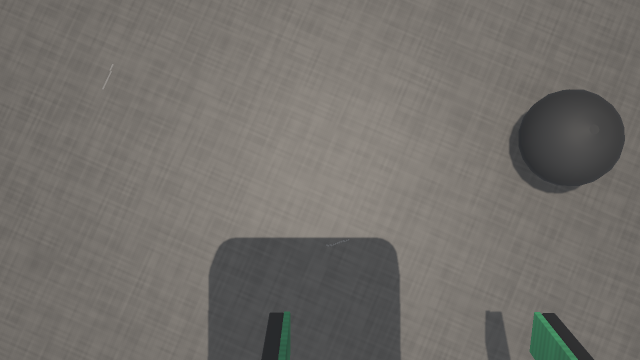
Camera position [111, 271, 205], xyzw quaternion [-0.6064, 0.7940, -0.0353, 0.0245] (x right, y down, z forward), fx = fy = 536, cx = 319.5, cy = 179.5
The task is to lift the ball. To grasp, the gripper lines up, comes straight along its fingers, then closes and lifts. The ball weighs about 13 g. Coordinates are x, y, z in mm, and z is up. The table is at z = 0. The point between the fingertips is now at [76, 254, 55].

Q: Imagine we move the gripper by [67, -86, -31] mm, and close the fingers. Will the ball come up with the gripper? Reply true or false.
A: false

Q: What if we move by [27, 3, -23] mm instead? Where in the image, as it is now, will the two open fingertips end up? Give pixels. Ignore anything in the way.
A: [262, 237] and [468, 237]

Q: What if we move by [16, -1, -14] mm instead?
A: [283, 267] and [501, 268]

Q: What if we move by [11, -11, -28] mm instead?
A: [318, 273] and [518, 274]
